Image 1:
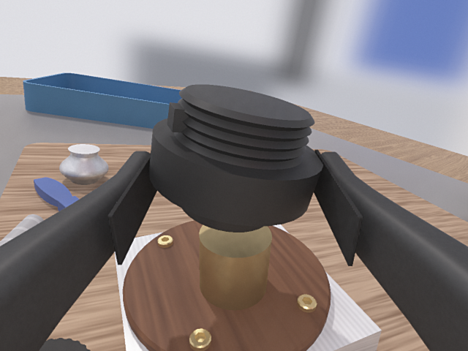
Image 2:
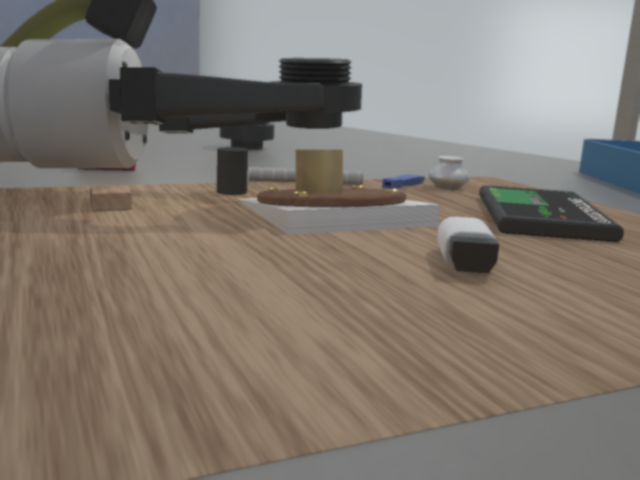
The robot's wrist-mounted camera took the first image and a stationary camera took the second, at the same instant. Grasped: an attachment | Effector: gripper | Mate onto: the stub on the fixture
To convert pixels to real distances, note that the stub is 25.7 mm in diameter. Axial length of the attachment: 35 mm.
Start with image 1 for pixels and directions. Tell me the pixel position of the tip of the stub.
(235, 233)
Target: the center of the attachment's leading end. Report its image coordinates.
(225, 205)
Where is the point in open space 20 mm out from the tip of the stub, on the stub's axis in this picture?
(238, 182)
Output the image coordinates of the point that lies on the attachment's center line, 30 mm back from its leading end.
(245, 116)
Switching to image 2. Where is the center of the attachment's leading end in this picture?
(314, 125)
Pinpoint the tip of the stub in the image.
(319, 149)
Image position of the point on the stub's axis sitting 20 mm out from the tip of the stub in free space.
(319, 111)
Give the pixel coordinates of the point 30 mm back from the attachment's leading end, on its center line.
(315, 68)
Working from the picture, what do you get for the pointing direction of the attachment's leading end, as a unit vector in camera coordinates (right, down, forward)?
[-0.02, 0.96, 0.29]
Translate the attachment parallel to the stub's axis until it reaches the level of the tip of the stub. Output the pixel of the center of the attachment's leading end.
(314, 149)
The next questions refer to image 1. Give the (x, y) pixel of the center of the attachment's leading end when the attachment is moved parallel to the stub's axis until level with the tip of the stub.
(224, 237)
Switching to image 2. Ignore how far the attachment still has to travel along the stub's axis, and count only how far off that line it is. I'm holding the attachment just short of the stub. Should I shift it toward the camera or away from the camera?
I should shift it toward the camera.
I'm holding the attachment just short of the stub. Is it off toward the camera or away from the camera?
It's off away from the camera.
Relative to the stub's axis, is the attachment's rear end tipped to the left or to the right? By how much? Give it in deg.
right, 1 degree
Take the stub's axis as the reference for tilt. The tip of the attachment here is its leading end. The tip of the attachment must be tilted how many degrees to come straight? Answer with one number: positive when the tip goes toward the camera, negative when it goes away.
+9°
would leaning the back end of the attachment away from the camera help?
yes
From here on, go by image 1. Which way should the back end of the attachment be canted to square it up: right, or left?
It should be canted left.
